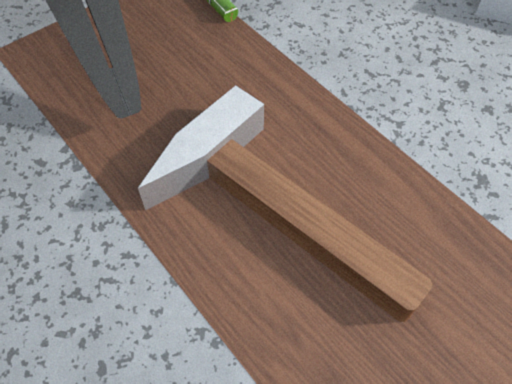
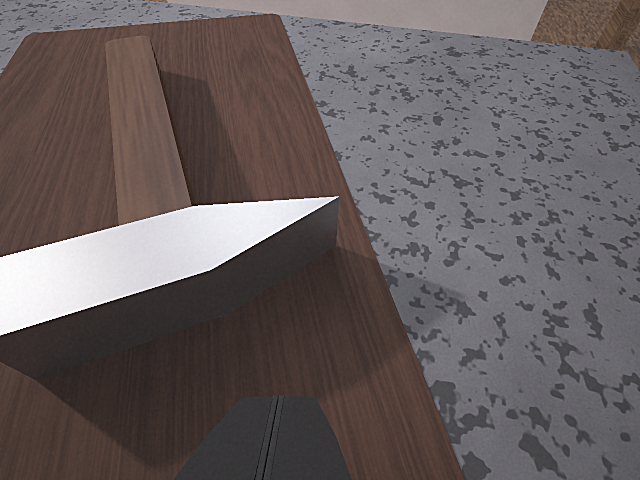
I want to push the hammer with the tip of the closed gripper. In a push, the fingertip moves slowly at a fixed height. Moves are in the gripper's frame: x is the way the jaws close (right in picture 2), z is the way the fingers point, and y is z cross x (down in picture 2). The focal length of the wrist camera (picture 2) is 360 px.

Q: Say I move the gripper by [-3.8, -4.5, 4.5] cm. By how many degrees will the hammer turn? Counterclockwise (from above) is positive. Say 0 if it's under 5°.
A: 16
